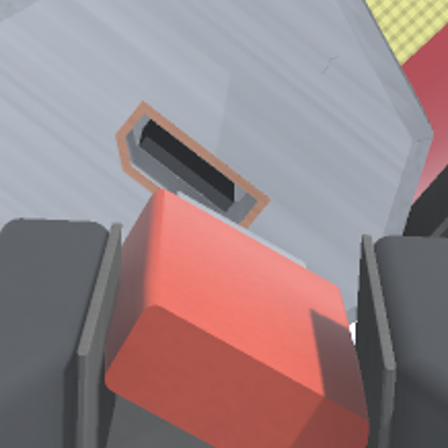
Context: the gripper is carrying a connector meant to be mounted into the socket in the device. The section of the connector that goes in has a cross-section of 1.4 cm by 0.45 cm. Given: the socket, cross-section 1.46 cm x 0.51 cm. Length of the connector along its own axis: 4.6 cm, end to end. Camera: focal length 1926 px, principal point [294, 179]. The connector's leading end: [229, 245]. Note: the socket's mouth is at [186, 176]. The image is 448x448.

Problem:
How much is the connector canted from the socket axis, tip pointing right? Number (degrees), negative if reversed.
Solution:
-1
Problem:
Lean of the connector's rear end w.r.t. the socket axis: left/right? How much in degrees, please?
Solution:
1 degree right
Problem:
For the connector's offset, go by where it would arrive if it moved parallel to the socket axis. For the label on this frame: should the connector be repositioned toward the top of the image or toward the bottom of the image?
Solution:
Top
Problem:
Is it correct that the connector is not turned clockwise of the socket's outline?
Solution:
Yes
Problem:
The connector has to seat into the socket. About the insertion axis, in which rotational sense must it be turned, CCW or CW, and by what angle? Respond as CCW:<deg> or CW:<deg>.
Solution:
CW:8
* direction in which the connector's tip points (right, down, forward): [-0.05, -0.22, 0.97]
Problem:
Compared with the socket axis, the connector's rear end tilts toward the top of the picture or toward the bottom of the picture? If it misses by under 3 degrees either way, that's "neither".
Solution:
neither
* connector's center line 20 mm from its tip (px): [233, 305]
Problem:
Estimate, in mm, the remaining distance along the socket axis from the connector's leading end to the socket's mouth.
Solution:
Unclear when looking along the axis: about 0 to 17 mm. A look from the side would settle it.
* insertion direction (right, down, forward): [-0.02, -0.25, 0.97]
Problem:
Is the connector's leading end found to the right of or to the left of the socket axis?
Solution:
right
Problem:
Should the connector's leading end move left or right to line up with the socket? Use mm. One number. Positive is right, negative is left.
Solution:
-4.5
